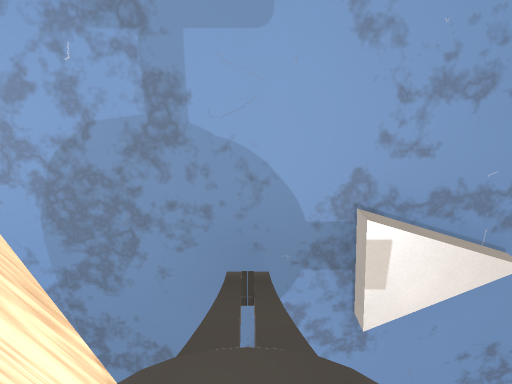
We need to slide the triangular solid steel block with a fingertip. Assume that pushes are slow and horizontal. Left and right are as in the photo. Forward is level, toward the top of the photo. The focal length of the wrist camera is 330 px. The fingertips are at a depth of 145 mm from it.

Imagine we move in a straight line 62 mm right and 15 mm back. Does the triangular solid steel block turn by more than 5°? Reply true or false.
true
